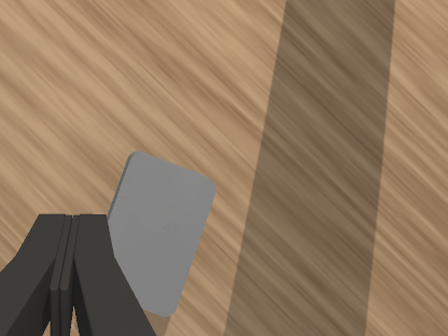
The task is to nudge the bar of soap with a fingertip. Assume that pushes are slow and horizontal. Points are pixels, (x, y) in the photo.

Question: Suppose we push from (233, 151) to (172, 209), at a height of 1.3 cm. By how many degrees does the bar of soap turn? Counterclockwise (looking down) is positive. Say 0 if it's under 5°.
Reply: 0
